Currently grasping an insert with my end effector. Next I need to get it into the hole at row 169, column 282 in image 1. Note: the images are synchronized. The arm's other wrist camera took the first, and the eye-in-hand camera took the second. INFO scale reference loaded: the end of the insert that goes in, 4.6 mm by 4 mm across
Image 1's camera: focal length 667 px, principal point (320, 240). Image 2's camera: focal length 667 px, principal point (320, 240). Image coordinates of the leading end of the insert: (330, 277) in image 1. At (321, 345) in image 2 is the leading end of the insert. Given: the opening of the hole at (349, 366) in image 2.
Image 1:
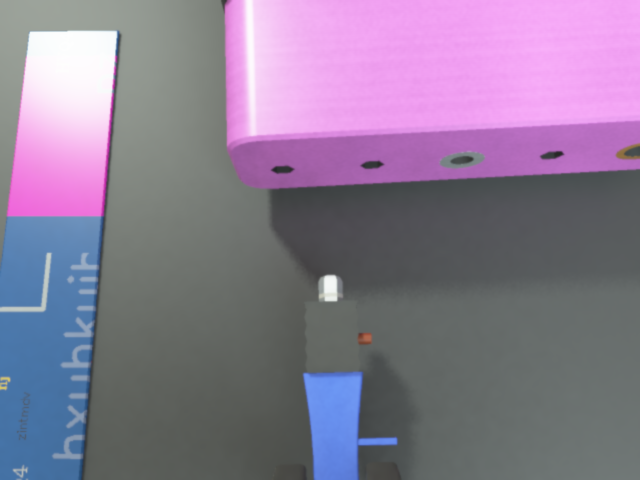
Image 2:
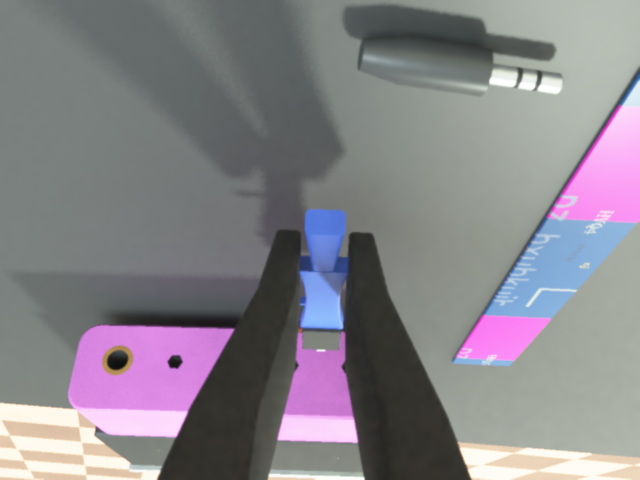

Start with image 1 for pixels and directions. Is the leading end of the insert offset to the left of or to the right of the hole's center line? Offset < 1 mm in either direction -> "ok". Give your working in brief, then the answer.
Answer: Tip at (330, 277), hole at (282, 169)
Gap along the axis ≈ 23.3 mm
Pushed straight in, it lands at (324, 164)
Its miss has a component of 41.7 px right
Scale that way ≈ 4.9 px/mm
Offset = 41.7 / 4.9 = 8.5 mm
Answer: Right
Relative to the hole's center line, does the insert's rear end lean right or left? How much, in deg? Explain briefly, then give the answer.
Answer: Tip at (330, 277)
30 mm back along its center line: (335, 438)
If it were straight, that would be at (338, 438)
The difference has a component of 3.8 px left
At about 5.46 px/mm, that's 3.8 / 5.46 = 0.7 mm
Its rear end leans asin(0.7 / 30) = 1° that way, so its tip points right
Answer: 1° left
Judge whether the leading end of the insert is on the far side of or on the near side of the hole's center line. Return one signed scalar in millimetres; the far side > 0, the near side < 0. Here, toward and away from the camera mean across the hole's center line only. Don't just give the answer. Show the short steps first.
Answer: Image 1: tip at (330, 277), hole at (282, 169)
Image 2: tip at (321, 345), hole at (349, 366)
Let g be the gap along the axis, d the offset away from image 1's camera, and s the offset to the right in image 1
s ≈ 8.5 mm
In image 1 it looks 21.1 mm out along the axis: 0.94 g + 0.35 d - 0.01 s = 21.1
In image 2 it looks 5.3 mm out along the axis: 0.32 g + 0.95 d - 0.03 s = 5.3
Solving: g = 23.3 mm, d = -2.0 mm
Answer: -2.0
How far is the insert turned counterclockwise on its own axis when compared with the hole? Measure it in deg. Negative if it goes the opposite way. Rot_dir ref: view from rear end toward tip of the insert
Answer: 0
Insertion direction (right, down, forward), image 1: [-0.05, -0.97, 0.25]
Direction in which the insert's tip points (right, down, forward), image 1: [-0.03, -0.97, 0.25]
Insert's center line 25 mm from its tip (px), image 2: (322, 311)
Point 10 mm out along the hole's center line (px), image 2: (350, 356)
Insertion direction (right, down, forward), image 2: [0.01, 0.49, 0.87]
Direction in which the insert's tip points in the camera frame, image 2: [-0.01, 0.48, 0.88]
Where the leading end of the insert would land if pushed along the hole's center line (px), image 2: (321, 371)
